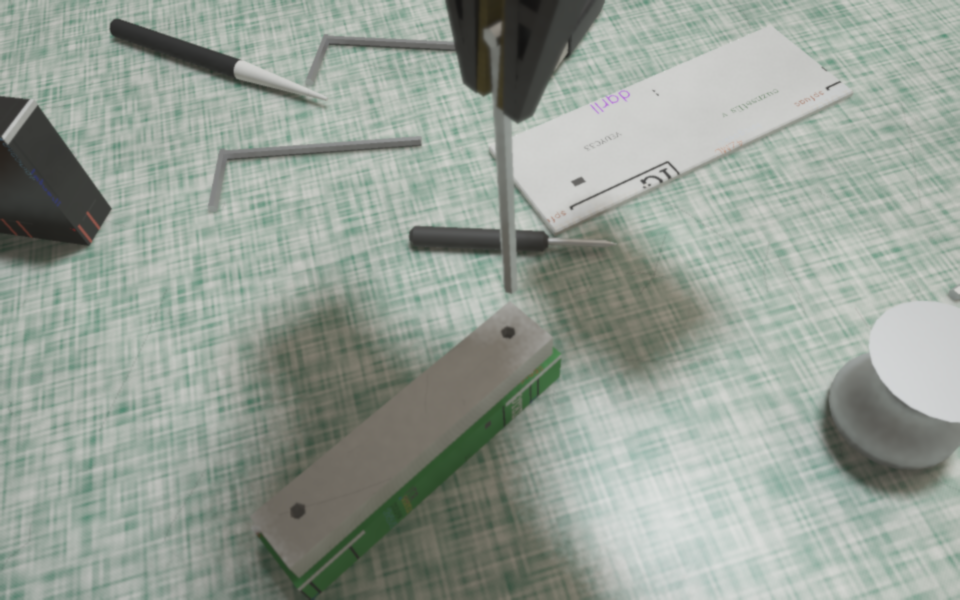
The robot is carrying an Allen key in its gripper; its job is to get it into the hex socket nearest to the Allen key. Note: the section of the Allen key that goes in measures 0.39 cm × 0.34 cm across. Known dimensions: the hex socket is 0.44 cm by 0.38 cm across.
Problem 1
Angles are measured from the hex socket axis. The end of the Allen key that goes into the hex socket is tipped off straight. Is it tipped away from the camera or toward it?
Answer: toward
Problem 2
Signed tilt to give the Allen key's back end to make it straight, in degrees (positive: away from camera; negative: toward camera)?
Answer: -2°
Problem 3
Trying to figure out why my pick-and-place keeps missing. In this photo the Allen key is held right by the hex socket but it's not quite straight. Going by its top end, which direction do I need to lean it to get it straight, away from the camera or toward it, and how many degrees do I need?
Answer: Toward the camera, 2°
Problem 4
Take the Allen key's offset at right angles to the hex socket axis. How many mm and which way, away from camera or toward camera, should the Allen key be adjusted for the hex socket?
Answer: 1.2 mm toward the camera.
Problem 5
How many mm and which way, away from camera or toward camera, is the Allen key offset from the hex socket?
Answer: 1.2 mm away from the camera.
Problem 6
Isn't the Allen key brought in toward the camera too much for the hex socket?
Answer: No
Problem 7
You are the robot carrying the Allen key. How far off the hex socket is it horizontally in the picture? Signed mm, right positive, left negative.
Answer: +1.2 mm
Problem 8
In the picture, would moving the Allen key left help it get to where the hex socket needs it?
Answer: Yes
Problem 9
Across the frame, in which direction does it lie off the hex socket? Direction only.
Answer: right
